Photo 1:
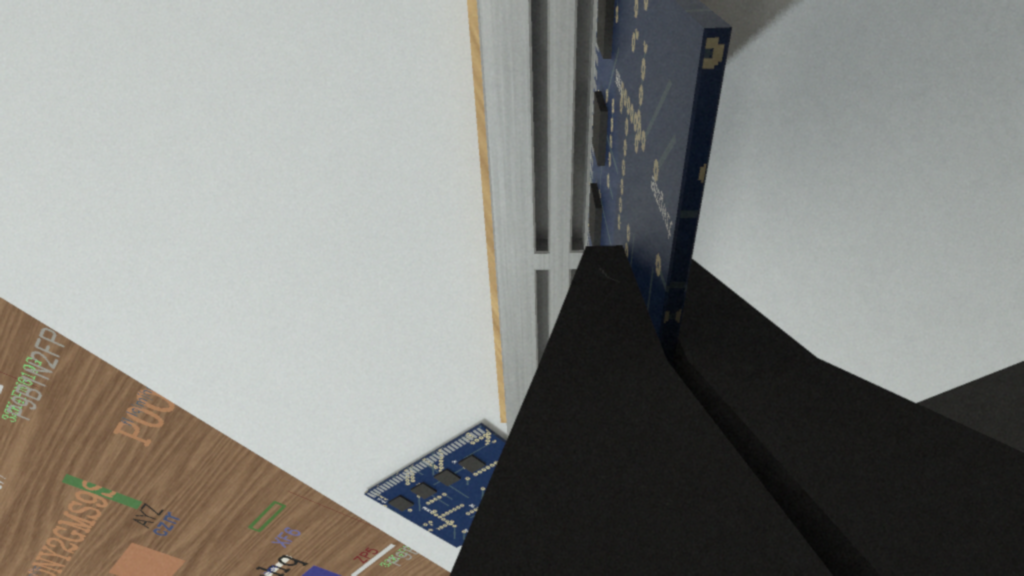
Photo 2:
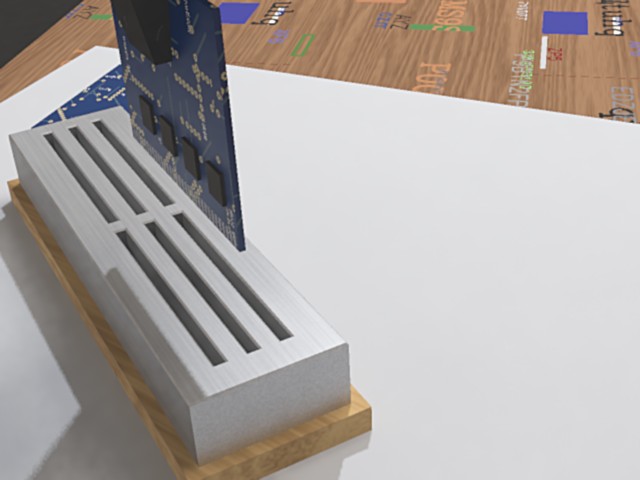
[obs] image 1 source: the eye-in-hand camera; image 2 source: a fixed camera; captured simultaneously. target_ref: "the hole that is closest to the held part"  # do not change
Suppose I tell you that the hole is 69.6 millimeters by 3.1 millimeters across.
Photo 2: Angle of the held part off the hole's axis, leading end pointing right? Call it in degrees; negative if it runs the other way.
0
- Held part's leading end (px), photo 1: (595, 165)
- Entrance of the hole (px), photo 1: (582, 111)
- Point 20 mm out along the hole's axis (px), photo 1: (591, 150)
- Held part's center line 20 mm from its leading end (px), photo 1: (609, 226)
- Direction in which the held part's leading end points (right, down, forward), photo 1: [0.01, -0.60, 0.80]
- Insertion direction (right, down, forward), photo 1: [0.01, -0.60, 0.80]
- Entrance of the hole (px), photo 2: (195, 279)
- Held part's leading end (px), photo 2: (183, 188)
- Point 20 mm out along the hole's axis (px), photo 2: (186, 214)
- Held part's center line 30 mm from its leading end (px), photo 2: (167, 75)
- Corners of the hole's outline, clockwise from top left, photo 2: (143, 222), (153, 219), (259, 348), (247, 352)
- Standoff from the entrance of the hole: 2.77 cm
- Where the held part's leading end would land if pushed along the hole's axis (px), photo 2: (196, 280)
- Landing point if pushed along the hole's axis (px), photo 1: (582, 108)
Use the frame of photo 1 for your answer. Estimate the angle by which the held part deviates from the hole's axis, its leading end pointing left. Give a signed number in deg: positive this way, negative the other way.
0
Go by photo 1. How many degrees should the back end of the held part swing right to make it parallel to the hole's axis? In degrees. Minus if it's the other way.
0
